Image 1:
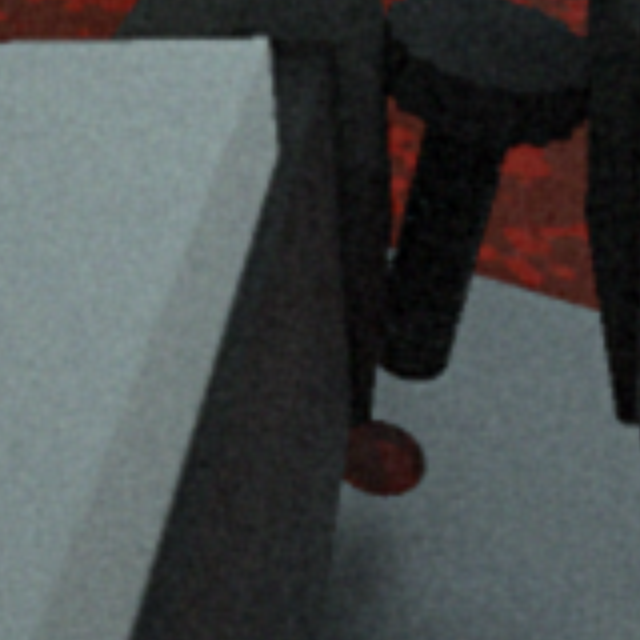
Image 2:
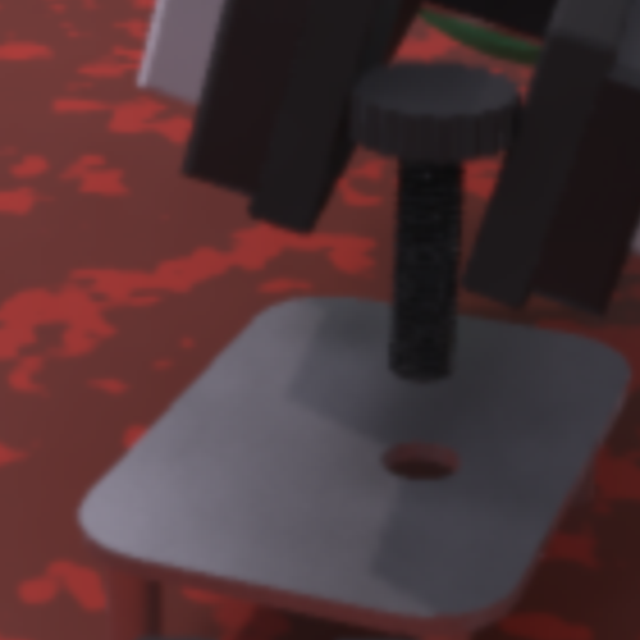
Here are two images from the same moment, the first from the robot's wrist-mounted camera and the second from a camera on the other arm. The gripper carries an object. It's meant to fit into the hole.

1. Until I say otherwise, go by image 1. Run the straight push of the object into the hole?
Yes. It's lined up and straight, so slide it straight in.
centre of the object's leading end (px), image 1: x=409, y=355
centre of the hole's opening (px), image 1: x=378, y=456
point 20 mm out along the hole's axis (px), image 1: x=436, y=235
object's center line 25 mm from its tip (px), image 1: x=489, y=51
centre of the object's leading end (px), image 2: x=421, y=369
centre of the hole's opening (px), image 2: x=420, y=461
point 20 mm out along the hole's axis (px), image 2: x=430, y=259
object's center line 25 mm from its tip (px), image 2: x=434, y=100
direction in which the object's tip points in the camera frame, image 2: [0.00, 0.87, 0.49]
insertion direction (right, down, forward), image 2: [0.00, 0.87, 0.49]
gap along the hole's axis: 9 mm
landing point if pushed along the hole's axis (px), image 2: x=416, y=462
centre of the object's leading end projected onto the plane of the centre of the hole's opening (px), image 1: x=382, y=454
